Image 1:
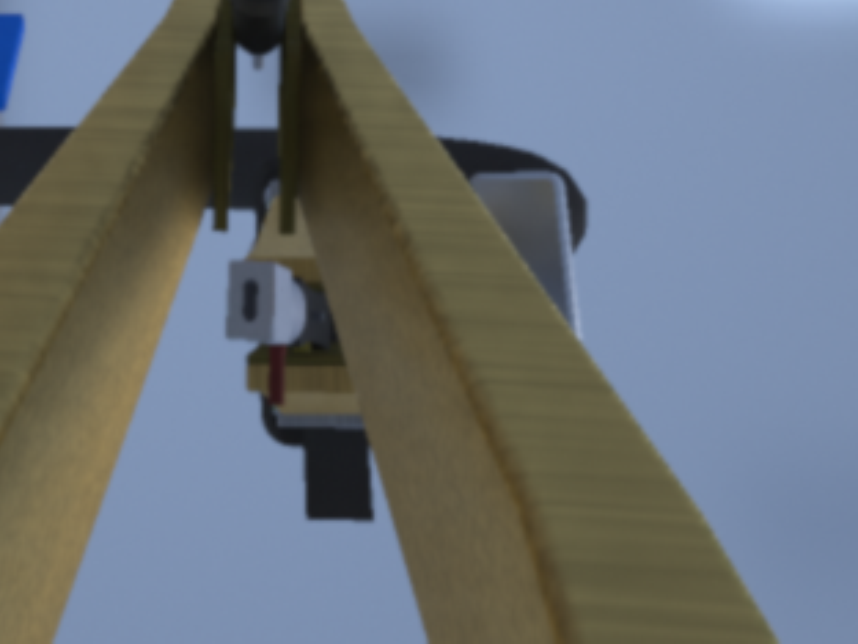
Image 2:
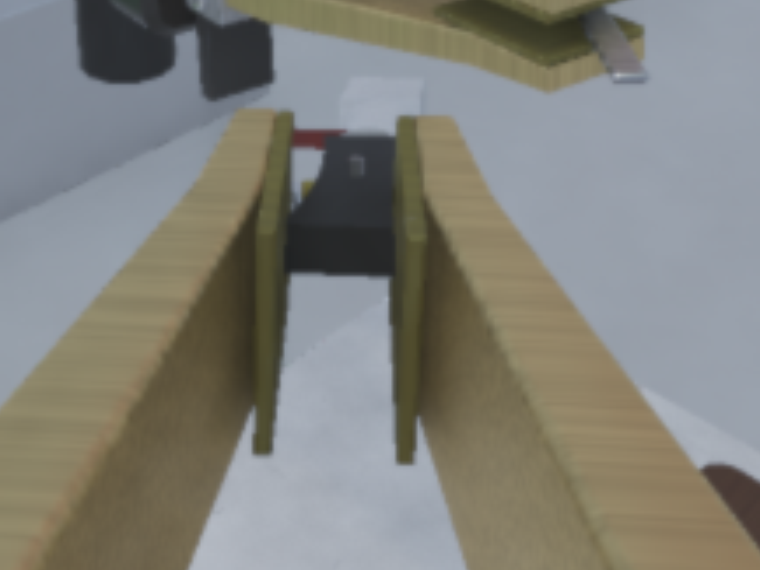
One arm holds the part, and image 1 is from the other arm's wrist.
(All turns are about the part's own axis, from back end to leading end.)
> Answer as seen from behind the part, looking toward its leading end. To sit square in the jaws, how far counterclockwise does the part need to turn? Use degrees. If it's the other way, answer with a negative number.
-3

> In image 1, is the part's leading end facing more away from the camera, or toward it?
Toward

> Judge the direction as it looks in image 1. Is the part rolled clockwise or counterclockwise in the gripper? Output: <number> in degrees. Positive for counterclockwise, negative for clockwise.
-3

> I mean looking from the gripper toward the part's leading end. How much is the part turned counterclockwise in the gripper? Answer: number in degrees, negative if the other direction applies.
3

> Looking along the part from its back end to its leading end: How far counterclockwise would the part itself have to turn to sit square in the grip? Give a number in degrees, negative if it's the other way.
-3
